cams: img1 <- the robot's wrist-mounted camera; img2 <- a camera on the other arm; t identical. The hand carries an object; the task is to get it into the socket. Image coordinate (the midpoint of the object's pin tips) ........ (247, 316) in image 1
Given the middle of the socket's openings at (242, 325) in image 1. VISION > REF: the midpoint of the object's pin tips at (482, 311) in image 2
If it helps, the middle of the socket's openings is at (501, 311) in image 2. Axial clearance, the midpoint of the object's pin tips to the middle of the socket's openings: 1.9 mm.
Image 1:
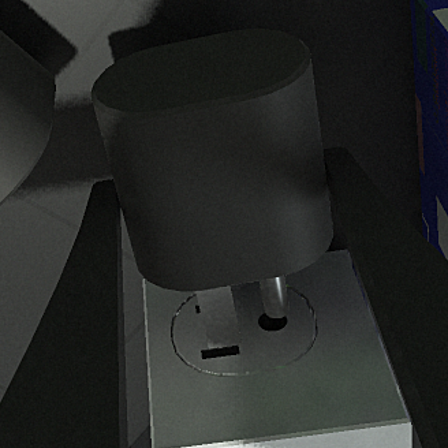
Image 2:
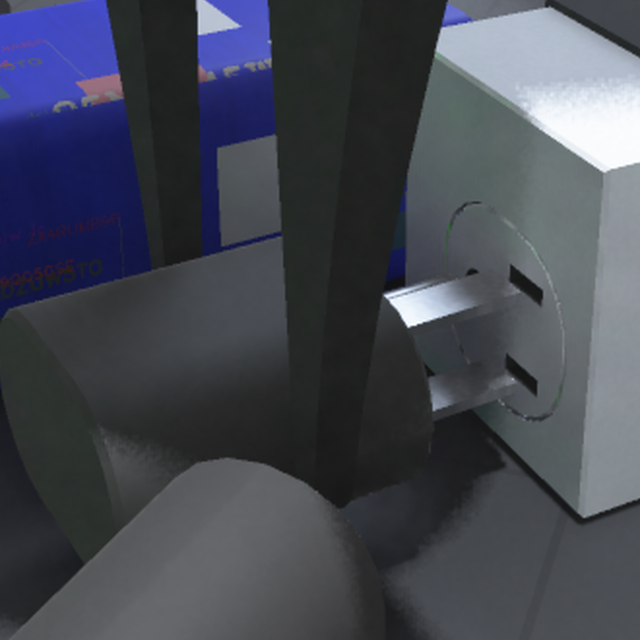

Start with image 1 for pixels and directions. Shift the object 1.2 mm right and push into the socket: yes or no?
No. That move goes the wrong way. Tilt the object's back end 2° right, pivoting on its leading end. Move the object 1.2 mm left. Then slide it straight in.

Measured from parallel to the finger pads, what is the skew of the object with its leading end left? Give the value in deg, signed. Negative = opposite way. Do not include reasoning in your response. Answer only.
-3
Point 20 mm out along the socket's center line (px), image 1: (231, 245)
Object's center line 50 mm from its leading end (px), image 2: (102, 430)
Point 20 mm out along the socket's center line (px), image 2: (357, 352)
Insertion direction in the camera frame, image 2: [0.87, -0.22, 0.43]
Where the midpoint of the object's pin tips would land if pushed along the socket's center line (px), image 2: (496, 307)
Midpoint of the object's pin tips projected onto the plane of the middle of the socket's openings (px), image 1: (248, 324)

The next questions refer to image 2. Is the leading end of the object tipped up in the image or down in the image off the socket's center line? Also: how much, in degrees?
Up, 1°

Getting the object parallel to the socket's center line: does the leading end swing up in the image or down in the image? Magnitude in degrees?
Down, 1°

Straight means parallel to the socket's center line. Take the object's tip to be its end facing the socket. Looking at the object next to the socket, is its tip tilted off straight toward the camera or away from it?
Its tip is tilted off away from the camera.
